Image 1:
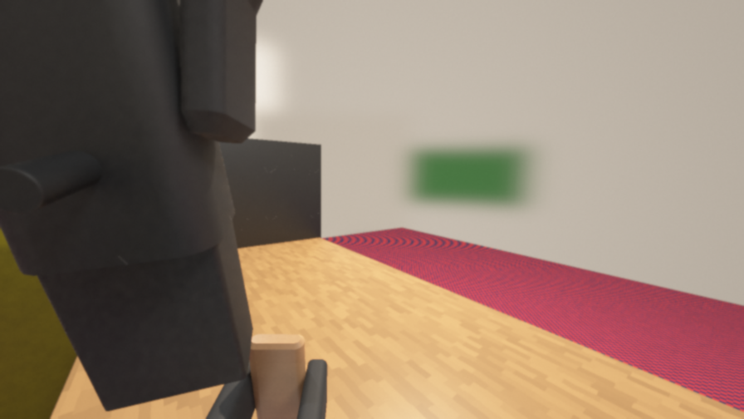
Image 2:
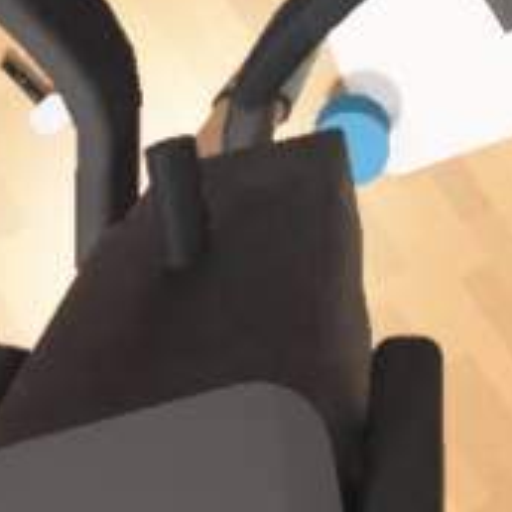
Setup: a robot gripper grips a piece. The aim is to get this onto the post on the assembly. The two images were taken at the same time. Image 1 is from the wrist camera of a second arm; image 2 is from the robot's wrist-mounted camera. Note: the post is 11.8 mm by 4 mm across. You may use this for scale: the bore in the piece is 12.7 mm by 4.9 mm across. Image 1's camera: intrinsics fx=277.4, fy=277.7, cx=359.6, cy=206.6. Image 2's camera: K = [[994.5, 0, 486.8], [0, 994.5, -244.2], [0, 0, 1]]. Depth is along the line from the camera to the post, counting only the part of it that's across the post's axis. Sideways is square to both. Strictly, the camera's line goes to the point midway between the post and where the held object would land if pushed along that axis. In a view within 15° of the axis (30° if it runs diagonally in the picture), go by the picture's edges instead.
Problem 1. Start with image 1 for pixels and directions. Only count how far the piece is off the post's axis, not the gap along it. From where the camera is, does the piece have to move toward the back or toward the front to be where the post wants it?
back

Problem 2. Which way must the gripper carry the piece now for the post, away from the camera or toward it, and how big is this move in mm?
Away from the camera, 2.8 mm.
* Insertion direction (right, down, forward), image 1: [-0.04, 0.94, 0.34]
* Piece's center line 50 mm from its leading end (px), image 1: x=83, y=24
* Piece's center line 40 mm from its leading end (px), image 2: x=199, y=413

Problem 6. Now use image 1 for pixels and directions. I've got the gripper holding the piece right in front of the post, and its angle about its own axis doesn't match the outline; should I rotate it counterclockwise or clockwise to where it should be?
Rotate it 13° clockwise.

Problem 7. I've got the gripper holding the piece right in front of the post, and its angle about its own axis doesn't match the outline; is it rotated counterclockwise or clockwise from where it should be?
It's rotated 13° counterclockwise from where it should be.
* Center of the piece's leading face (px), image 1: x=190, y=363
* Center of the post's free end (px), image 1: x=276, y=338
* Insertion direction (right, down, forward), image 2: [-0.07, 0.09, 0.99]
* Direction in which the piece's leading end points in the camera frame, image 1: [0.02, 0.93, 0.35]
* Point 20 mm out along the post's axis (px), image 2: x=83, y=379
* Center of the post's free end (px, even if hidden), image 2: x=145, y=279

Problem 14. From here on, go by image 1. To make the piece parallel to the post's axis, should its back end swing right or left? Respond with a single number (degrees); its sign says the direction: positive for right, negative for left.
3

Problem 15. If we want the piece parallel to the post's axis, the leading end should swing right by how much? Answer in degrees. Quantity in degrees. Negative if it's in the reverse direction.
-3
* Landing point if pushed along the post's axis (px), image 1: x=193, y=379

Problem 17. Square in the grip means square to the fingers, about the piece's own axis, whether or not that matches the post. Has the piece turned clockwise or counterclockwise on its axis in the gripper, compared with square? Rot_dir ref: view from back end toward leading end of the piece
Counterclockwise
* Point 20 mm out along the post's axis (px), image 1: x=269, y=254
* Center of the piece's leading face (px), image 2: x=260, y=203
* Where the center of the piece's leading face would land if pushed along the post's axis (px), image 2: x=265, y=191

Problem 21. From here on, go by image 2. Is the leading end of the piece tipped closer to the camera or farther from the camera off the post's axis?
Farther
